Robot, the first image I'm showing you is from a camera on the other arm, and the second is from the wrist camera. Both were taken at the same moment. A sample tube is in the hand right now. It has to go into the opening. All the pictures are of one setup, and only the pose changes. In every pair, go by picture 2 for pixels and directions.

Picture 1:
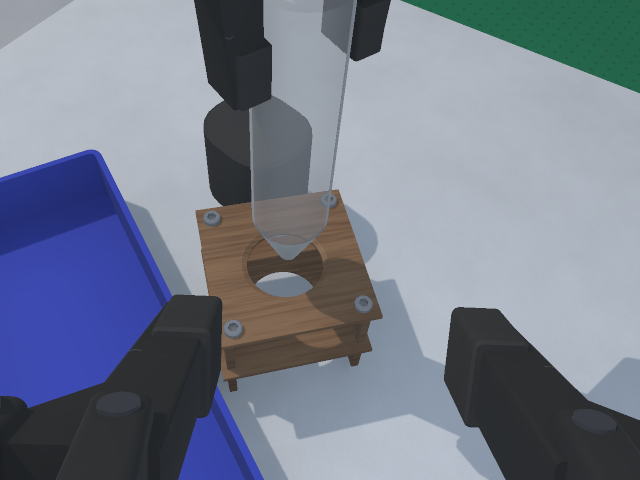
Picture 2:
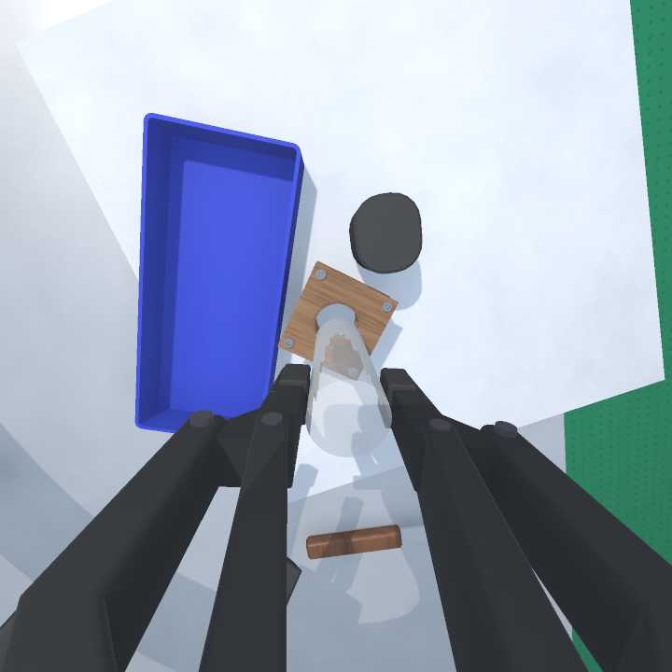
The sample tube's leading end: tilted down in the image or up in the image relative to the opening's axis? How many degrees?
0°
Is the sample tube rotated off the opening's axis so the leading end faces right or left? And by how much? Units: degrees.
0°
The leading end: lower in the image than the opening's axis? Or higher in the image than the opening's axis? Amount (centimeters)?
Lower, 0.13 cm
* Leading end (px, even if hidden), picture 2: (337, 330)
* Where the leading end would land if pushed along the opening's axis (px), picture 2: (336, 327)

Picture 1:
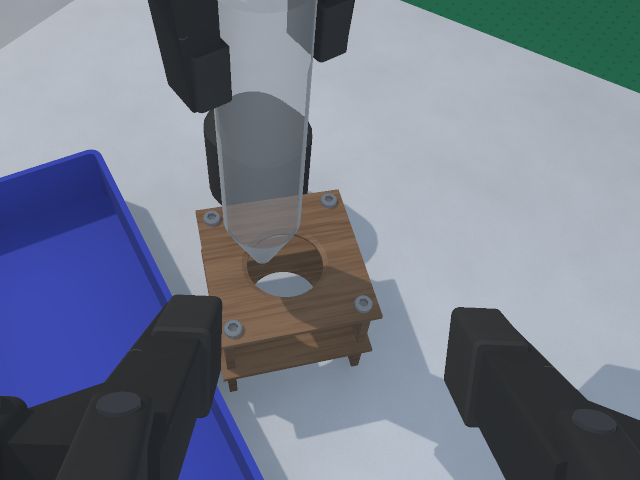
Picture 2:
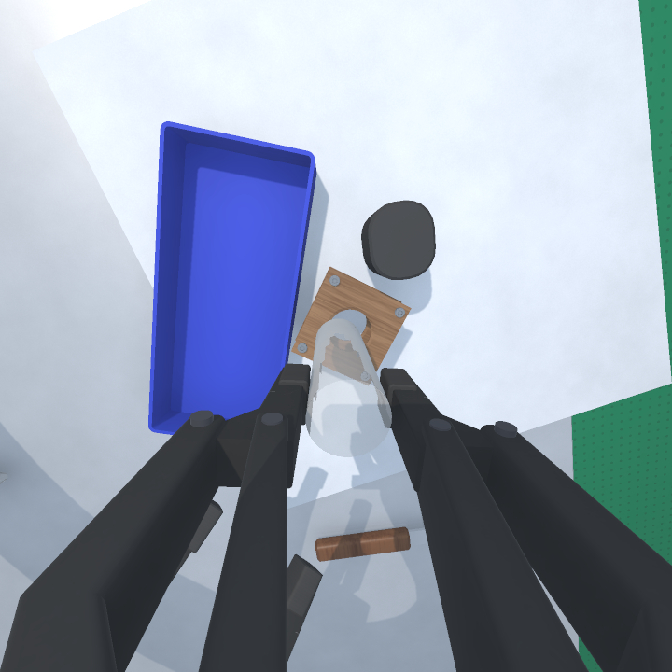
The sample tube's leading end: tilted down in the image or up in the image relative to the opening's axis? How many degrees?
0°
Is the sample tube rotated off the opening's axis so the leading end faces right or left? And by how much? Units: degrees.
0°
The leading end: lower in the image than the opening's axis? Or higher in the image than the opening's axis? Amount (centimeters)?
Higher, 0.24 cm
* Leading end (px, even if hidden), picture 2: (337, 330)
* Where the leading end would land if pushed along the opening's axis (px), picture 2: (336, 327)

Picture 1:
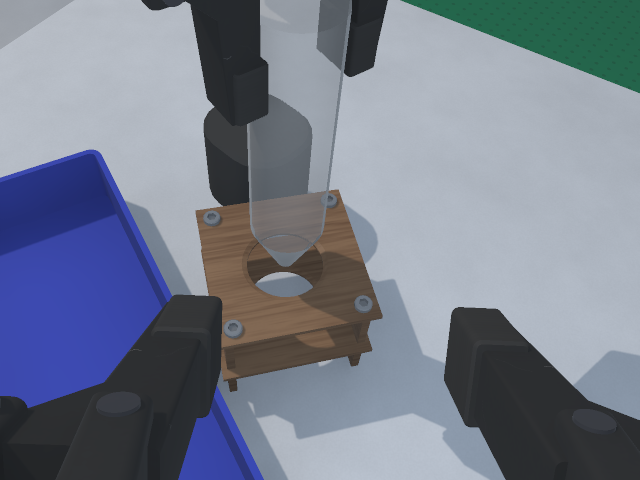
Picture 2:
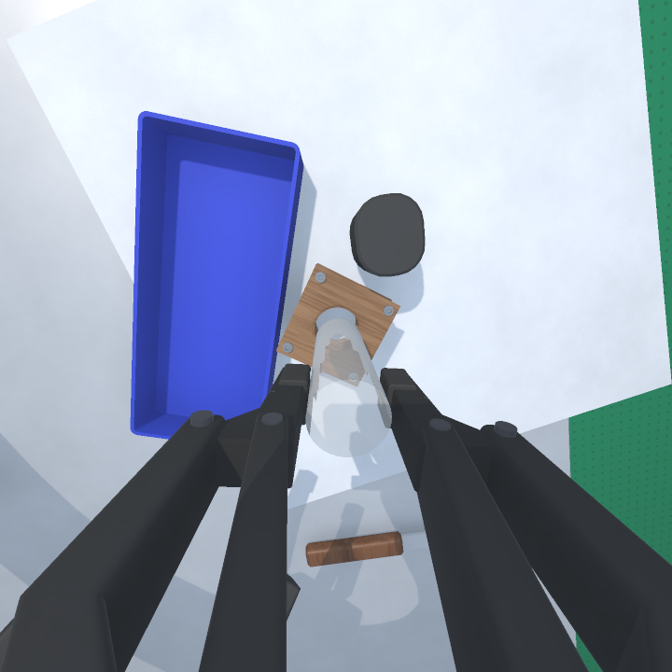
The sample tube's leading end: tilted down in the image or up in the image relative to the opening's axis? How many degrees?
0°
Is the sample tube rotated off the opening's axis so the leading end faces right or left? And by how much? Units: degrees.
0°
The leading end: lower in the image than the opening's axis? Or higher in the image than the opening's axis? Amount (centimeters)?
0.00 cm
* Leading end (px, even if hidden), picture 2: (337, 330)
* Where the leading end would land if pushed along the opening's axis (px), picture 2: (337, 330)

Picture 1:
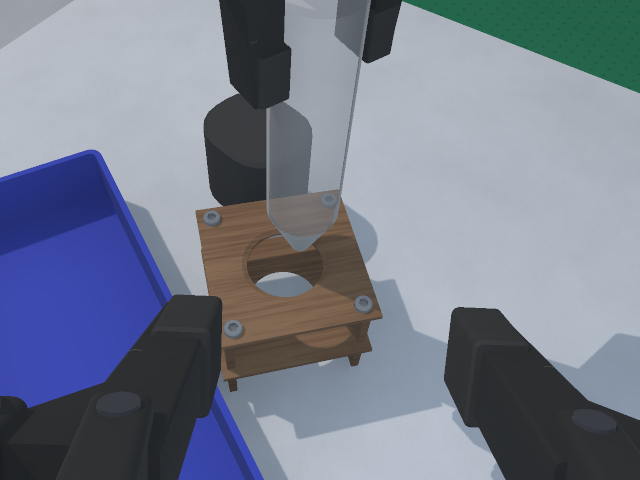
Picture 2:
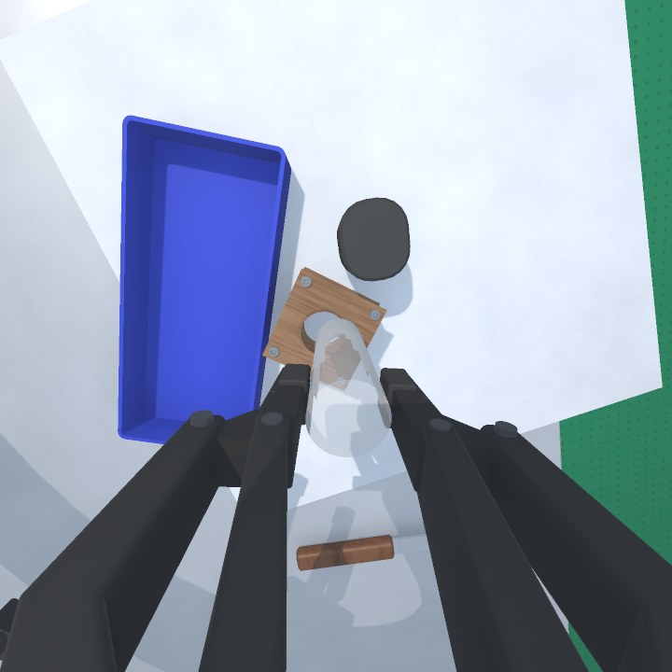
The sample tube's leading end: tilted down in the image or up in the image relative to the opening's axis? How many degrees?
0°
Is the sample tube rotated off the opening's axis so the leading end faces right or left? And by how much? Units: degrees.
0°
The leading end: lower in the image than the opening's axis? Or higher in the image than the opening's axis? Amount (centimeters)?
Higher, 0.24 cm
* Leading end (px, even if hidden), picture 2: (337, 330)
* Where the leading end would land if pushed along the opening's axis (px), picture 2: (337, 330)

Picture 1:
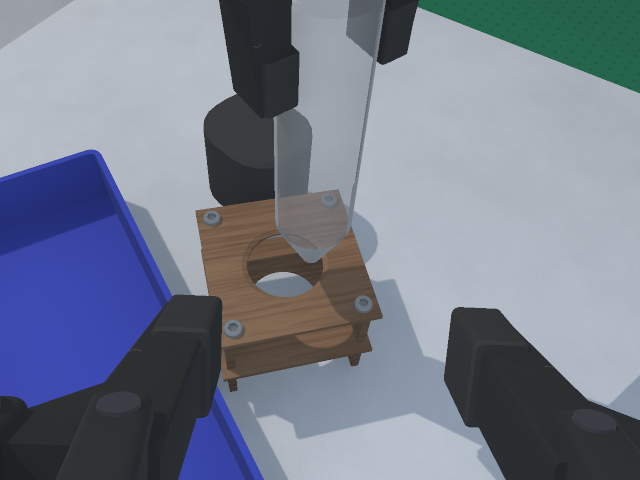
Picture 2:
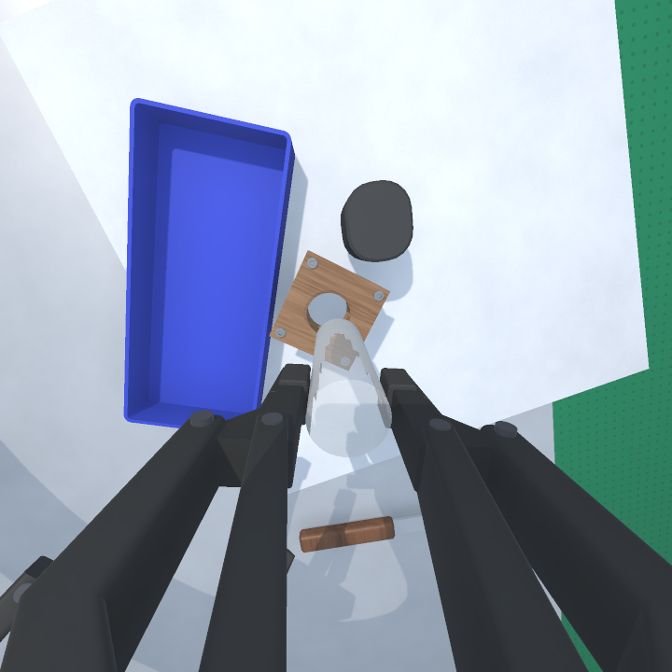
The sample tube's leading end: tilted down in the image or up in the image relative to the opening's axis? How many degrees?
0°
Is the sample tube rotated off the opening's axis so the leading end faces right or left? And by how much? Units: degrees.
Right, 2°
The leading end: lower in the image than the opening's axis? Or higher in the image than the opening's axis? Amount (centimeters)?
Lower, 0.78 cm
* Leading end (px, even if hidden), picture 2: (337, 330)
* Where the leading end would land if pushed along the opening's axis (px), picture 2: (336, 327)

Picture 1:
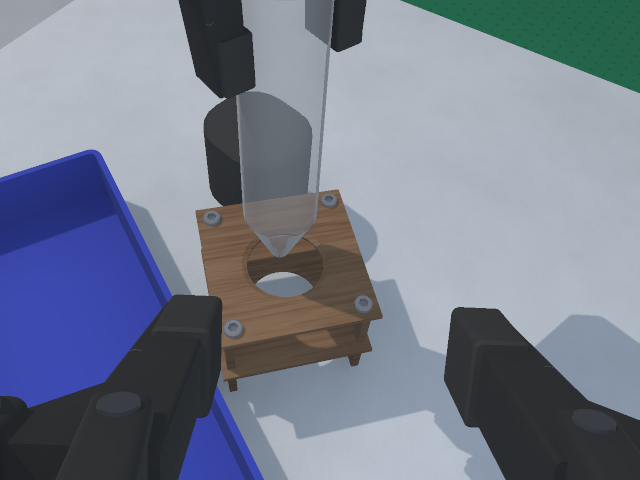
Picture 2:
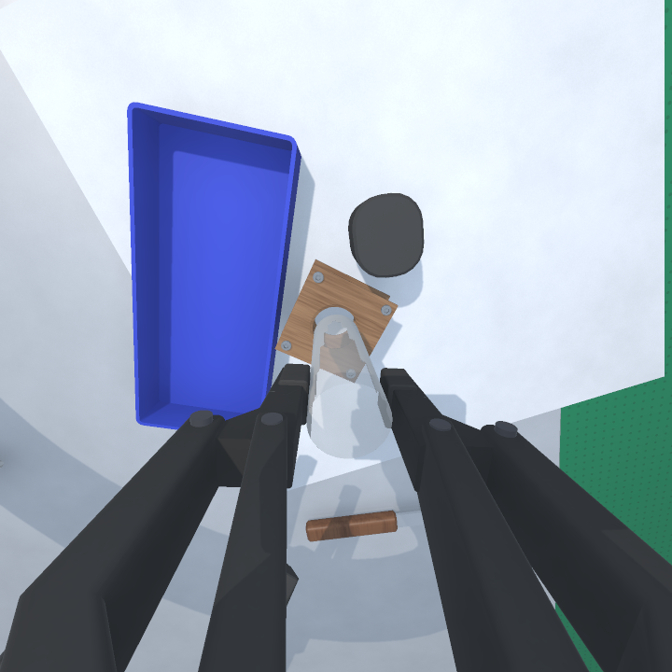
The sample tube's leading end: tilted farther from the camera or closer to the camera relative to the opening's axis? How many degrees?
Farther, 3°
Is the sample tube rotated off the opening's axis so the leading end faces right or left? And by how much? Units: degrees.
Left, 1°
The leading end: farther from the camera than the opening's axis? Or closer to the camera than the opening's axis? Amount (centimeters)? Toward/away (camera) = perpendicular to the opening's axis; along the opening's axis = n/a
Closer, 0.32 cm
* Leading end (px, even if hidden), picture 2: (334, 326)
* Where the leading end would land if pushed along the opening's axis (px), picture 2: (334, 323)
